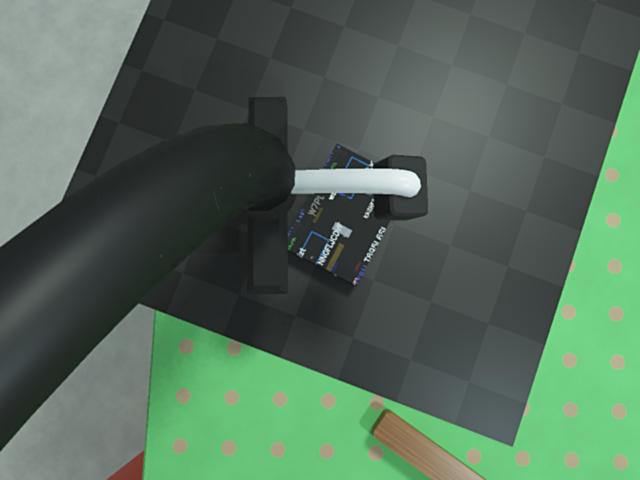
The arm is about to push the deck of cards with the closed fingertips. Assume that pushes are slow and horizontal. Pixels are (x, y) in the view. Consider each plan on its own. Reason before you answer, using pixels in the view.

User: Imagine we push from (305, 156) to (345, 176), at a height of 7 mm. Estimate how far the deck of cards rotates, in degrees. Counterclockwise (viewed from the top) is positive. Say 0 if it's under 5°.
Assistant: Center of mass: (345, 215)
Looking along the push, its line passes 29 mm left of the center of mass.
Pushing on the left turns it clockwise.
Answer: -21

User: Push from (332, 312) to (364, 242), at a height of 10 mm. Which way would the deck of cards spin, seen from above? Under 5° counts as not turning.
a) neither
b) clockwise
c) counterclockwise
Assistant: Center of mass: (345, 215)
Looking along the push, its line passes 22 mm right of the center of mass.
Pushing on the right turns it counterclockwise.
Answer: c

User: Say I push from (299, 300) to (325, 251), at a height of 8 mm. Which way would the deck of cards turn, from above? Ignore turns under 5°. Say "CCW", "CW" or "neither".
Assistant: Center of mass: (345, 215)
Looking along the push, its line passes 1 mm left of the center of mass.
That leaves almost no lever to turn it.
Answer: neither

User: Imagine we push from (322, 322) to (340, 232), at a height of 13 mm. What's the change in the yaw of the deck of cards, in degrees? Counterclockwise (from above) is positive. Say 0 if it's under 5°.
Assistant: Center of mass: (345, 215)
Looking along the push, its line passes 1 mm left of the center of mass.
That leaves almost no lever to turn it.
Answer: 0
